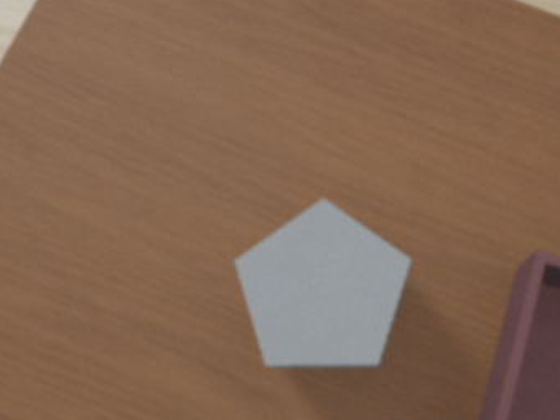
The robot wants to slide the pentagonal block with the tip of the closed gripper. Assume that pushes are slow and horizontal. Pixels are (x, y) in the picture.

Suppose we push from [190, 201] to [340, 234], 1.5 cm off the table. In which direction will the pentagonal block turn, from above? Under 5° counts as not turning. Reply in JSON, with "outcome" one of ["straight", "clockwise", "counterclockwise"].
{"outcome": "clockwise"}
